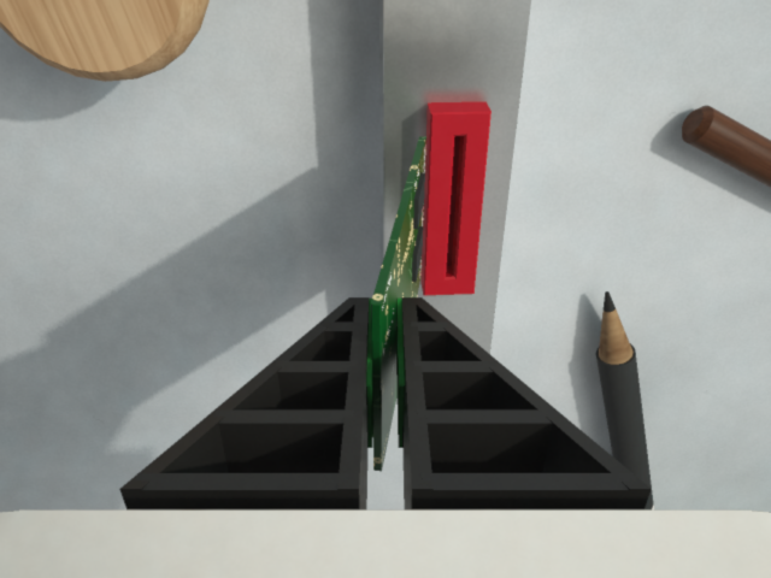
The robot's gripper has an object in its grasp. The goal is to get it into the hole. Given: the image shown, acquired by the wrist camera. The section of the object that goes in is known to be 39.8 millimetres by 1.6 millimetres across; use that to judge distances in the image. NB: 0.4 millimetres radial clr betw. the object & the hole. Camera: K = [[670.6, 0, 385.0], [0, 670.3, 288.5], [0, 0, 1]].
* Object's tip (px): (420, 211)
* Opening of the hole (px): (454, 212)
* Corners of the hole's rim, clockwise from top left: (454, 137), (464, 136), (454, 277), (446, 278)
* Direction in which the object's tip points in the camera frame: [0.16, -0.58, 0.80]
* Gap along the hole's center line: 2.3 mm
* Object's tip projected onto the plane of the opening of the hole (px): (419, 206)

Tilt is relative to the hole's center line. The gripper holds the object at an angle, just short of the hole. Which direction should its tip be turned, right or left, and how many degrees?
Left, 12 degrees

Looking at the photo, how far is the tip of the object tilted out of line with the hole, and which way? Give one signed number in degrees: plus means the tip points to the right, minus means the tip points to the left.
12°

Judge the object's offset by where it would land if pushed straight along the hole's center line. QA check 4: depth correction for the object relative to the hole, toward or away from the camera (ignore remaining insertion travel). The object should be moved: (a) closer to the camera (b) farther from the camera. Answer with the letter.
b

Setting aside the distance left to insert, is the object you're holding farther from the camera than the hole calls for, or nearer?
Nearer

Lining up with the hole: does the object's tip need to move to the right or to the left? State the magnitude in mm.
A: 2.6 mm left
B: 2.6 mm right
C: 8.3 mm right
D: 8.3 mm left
C

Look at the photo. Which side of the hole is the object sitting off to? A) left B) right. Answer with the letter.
A
